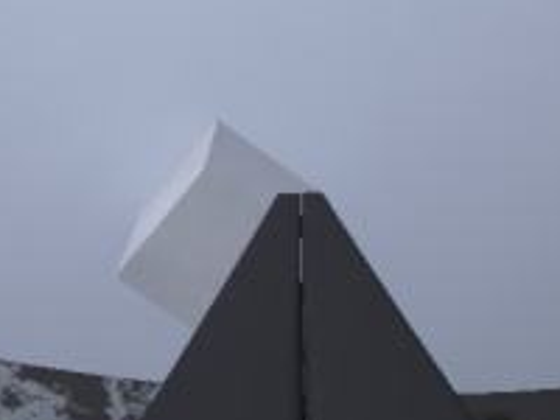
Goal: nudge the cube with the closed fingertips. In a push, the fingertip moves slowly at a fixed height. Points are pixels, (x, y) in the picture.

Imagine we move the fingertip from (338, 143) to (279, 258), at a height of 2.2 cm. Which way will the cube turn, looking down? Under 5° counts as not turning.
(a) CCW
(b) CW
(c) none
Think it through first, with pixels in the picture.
In the picture, it goes mostly down.
The center of mass is at (227, 235).
The push's line passes right of the center of mass.
Pushing down, right of the center of mass, turns it clockwise.
Answer: b
